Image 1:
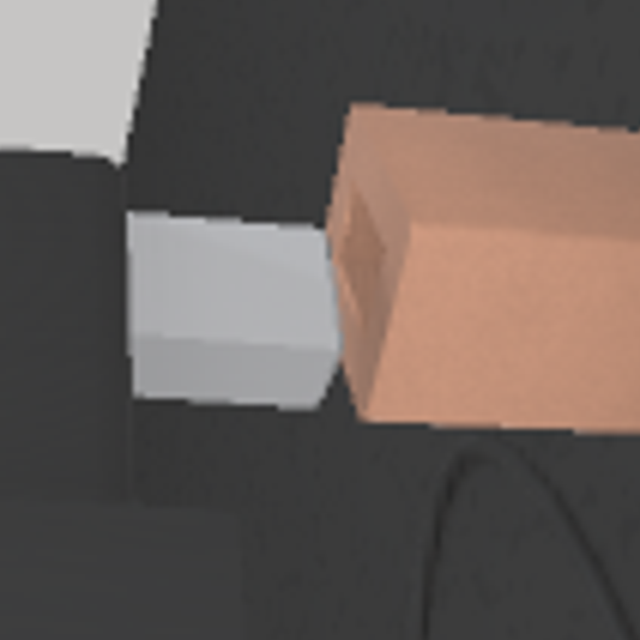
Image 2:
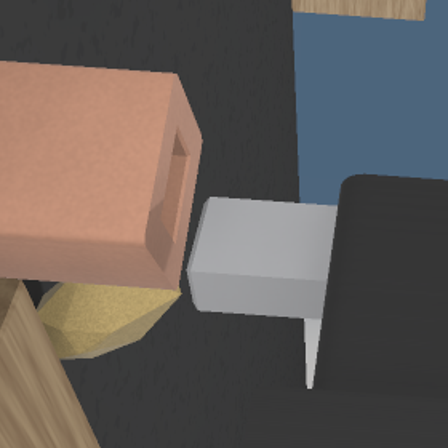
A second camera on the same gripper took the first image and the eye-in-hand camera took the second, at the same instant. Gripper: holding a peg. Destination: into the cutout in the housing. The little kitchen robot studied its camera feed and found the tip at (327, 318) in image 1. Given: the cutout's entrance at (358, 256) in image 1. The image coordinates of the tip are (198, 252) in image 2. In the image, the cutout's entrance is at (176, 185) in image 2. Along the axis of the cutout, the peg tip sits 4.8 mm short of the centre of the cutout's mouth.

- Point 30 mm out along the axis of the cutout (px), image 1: (39, 233)
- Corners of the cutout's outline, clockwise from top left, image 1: (353, 181), (383, 251), (363, 335), (336, 260)
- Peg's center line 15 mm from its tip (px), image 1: (158, 305)
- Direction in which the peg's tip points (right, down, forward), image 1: [1.00, 0.08, 0.00]
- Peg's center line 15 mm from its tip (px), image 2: (308, 260)
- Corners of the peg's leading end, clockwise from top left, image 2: (204, 203), (209, 237), (193, 302), (186, 269)
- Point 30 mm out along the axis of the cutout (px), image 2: (387, 200)
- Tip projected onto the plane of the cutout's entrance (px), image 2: (163, 250)
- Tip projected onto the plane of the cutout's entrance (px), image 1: (379, 321)
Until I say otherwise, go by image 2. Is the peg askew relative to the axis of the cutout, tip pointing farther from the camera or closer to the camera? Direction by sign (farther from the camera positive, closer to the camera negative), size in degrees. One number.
-1
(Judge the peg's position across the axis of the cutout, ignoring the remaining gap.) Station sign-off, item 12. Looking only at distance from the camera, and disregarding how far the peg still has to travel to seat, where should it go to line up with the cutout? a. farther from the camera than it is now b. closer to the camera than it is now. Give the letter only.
a
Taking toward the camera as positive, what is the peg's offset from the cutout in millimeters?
4.4 mm
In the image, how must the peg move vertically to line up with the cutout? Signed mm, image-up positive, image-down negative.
+9.1 mm
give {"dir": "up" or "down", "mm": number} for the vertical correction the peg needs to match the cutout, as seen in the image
{"dir": "up", "mm": 9.1}
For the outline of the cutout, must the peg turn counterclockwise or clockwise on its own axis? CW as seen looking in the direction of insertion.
Counterclockwise
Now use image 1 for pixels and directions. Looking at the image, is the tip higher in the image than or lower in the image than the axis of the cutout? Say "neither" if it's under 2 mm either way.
Lower
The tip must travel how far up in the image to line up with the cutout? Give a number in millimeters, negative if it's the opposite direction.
5.8
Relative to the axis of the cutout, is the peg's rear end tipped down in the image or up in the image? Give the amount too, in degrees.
0°
